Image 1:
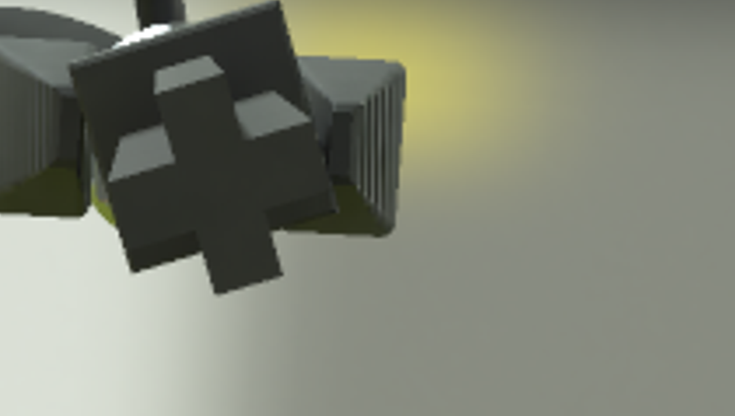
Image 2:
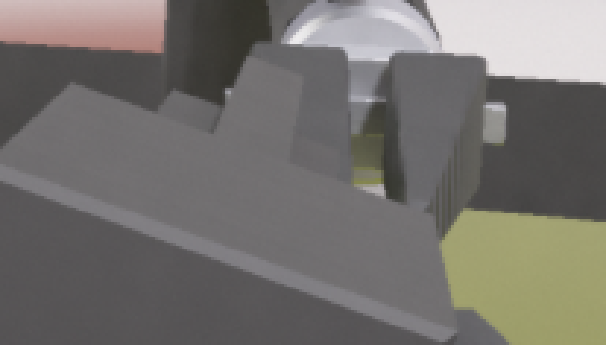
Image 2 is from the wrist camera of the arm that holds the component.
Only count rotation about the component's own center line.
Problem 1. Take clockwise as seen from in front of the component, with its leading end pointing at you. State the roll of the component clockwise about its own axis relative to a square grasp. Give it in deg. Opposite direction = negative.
-20.4

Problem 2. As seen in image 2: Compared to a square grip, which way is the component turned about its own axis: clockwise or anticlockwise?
Clockwise

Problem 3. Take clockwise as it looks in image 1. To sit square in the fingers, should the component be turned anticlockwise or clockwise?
Clockwise

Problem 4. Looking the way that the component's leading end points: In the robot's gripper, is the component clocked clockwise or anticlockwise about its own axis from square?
Clockwise
